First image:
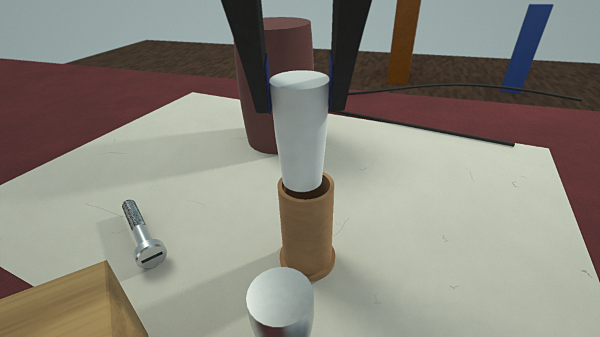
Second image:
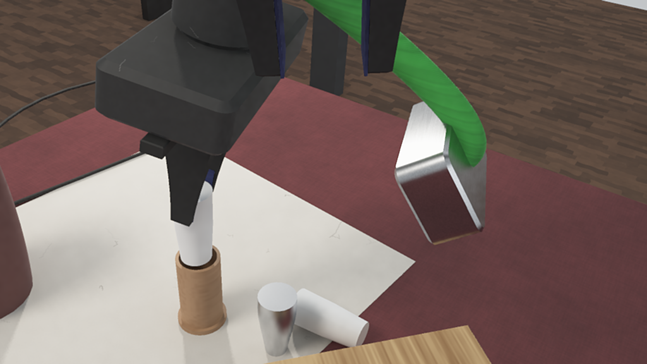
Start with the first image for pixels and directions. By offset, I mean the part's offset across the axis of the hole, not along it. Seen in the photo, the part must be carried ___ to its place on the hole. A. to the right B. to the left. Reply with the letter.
A
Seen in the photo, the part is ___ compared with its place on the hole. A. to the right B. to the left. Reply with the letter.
B
